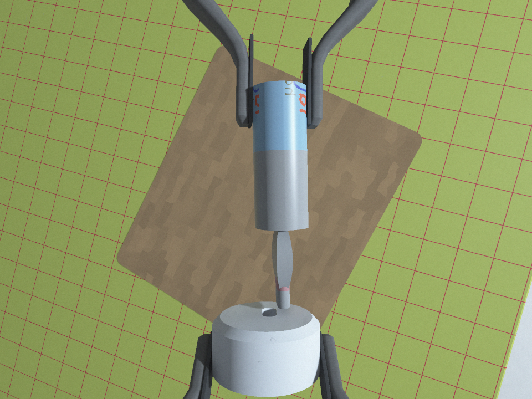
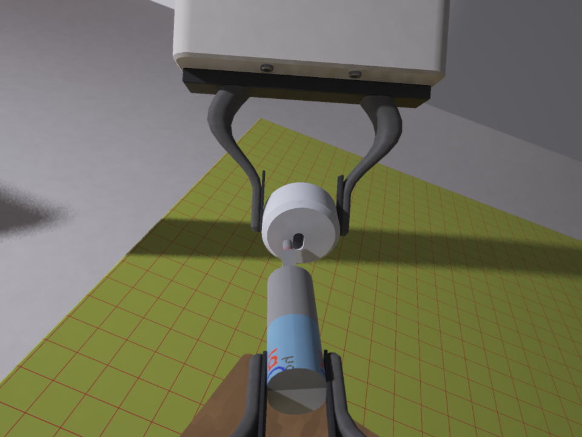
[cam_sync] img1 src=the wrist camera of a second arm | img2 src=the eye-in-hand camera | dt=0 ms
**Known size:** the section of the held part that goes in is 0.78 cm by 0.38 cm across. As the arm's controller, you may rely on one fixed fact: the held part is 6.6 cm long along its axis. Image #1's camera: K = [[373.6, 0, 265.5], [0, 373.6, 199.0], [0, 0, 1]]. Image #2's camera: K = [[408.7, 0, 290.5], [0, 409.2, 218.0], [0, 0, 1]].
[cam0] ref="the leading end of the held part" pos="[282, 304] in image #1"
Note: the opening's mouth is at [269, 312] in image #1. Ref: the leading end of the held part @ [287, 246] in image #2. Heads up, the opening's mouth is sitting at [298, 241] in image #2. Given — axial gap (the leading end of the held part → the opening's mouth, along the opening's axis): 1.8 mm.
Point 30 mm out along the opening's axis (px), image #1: [269, 214]
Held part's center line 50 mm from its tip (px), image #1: [279, 142]
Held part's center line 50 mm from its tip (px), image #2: [293, 345]
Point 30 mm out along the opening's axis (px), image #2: [300, 294]
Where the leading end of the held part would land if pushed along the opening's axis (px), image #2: [287, 244]
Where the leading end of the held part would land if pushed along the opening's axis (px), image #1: [282, 310]
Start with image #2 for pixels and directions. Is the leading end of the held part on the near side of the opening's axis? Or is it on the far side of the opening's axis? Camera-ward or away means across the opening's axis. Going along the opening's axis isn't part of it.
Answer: Far side
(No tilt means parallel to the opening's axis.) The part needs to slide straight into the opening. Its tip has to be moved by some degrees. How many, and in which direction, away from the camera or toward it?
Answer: 2 degrees, toward the camera.
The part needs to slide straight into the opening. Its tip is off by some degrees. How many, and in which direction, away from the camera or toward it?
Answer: 2 degrees, away from the camera.
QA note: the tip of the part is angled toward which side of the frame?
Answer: Left
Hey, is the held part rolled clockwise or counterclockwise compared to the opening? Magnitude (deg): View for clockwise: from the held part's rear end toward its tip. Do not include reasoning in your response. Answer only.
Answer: Counterclockwise, 6°
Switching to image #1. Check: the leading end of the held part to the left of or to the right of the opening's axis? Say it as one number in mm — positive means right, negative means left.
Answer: 4.2
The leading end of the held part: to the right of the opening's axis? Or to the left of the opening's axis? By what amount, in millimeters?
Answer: Right, 4.2 mm
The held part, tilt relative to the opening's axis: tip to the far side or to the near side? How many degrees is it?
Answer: Far side, 2°
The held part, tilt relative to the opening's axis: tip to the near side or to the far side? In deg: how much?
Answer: Far side, 2°
